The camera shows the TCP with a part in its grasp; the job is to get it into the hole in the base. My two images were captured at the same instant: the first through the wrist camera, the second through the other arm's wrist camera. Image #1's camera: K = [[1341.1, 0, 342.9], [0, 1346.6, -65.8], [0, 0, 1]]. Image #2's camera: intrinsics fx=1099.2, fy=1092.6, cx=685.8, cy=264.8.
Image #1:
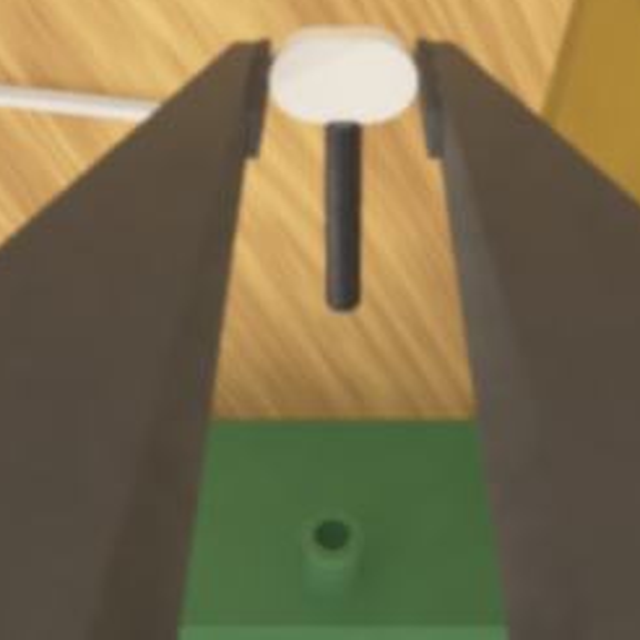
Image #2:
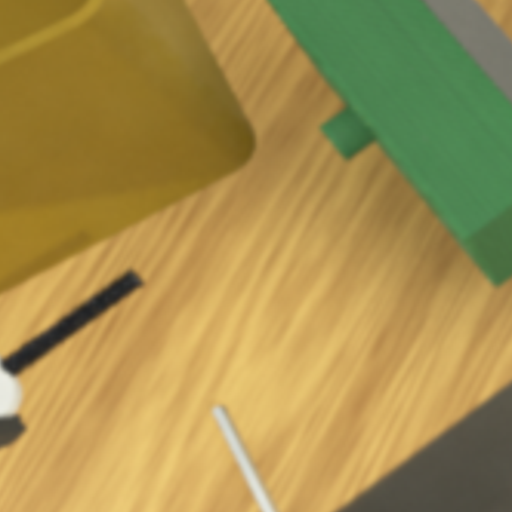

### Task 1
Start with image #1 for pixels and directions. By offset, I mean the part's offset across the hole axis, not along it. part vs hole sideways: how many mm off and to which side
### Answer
1.7 mm, right
